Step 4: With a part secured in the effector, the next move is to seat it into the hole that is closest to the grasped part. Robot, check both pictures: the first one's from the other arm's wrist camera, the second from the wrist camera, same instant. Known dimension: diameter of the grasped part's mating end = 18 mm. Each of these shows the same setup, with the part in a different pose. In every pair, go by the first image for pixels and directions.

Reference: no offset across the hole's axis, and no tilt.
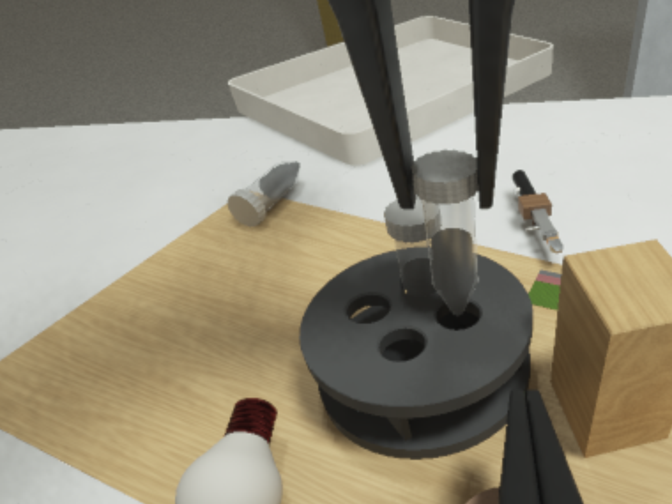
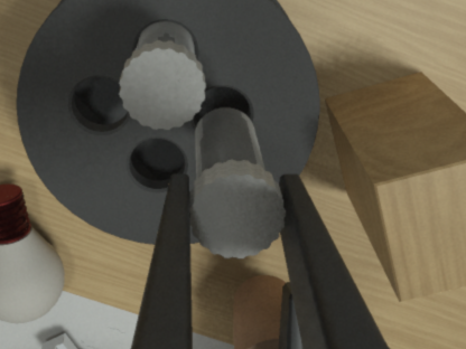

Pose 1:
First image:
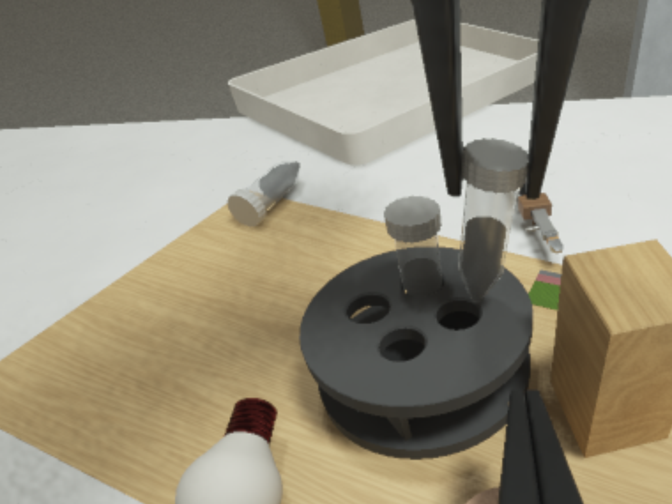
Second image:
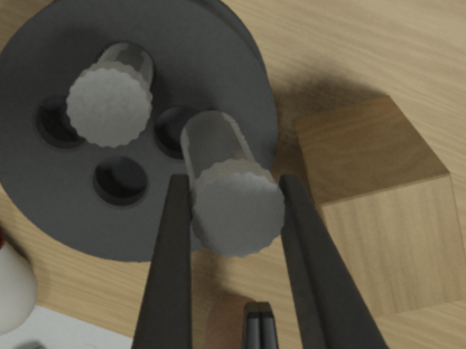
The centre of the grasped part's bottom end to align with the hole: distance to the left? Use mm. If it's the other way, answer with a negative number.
+8.0
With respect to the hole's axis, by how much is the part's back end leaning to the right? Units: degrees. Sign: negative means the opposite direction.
+8
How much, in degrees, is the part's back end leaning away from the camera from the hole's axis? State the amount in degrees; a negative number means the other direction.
-1

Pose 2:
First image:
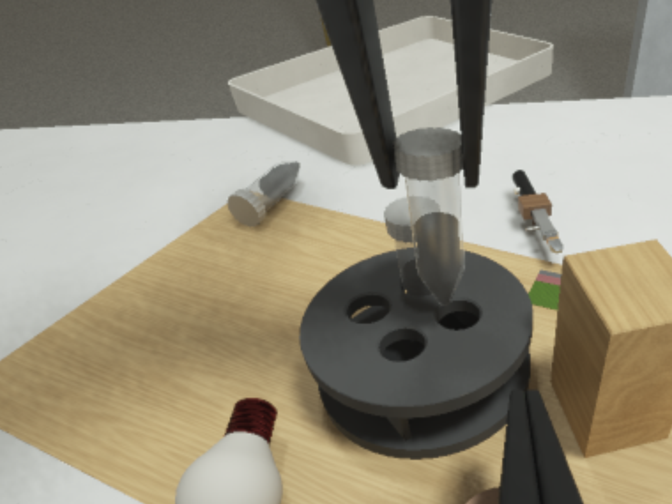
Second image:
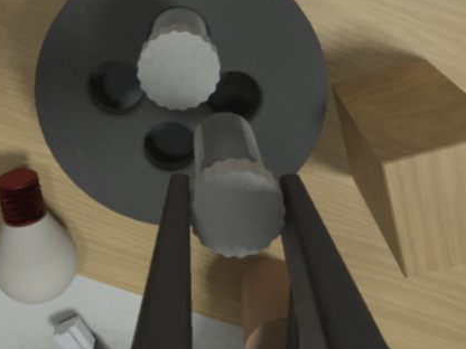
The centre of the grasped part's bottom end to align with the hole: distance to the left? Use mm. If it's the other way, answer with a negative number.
-5.2
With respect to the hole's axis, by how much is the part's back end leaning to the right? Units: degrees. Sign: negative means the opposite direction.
+1
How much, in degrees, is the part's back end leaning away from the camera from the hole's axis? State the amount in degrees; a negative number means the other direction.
+2

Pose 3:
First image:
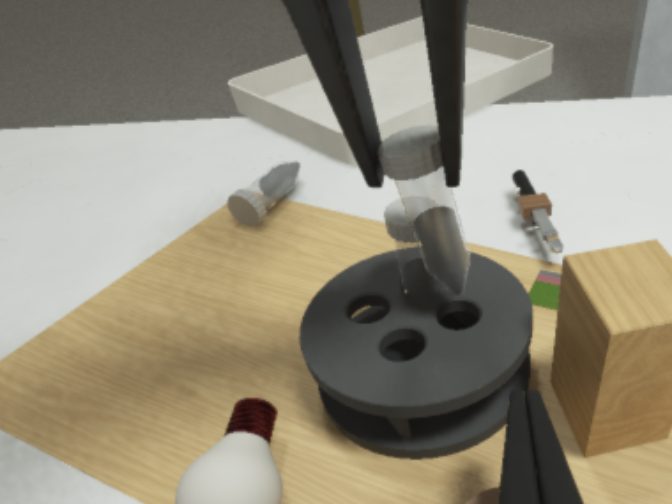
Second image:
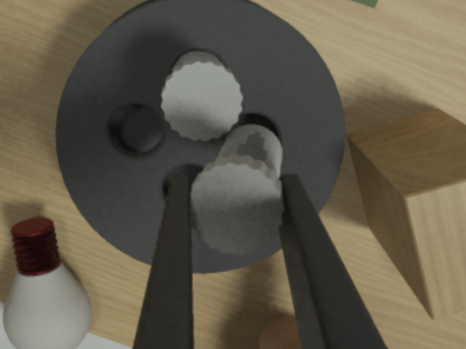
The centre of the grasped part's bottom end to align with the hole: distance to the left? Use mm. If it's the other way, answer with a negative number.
+0.8
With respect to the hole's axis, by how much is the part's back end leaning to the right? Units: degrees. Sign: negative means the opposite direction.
-10
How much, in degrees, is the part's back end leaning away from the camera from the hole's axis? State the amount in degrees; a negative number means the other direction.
+2

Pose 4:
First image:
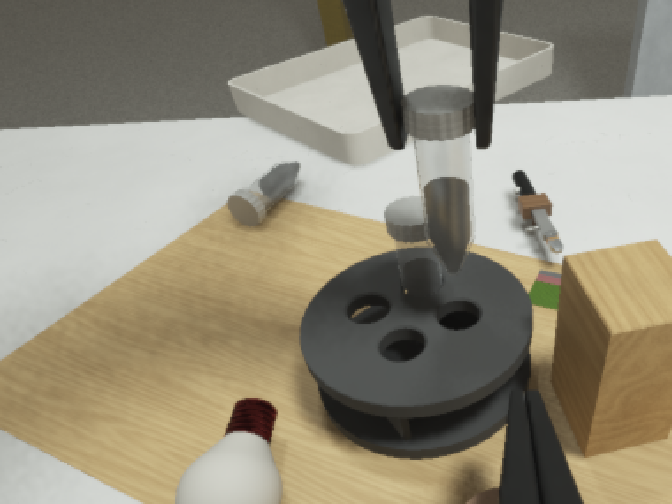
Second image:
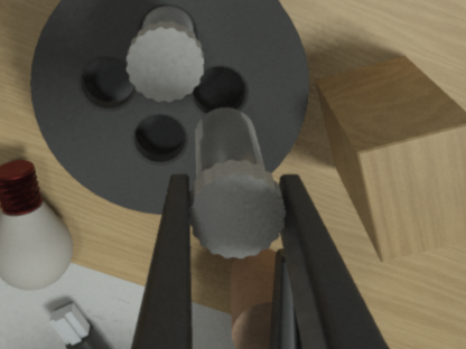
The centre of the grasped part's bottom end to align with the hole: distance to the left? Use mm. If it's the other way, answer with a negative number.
-0.3
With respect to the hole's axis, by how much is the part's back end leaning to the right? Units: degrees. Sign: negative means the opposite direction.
0
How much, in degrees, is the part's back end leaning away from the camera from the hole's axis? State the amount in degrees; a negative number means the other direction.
0
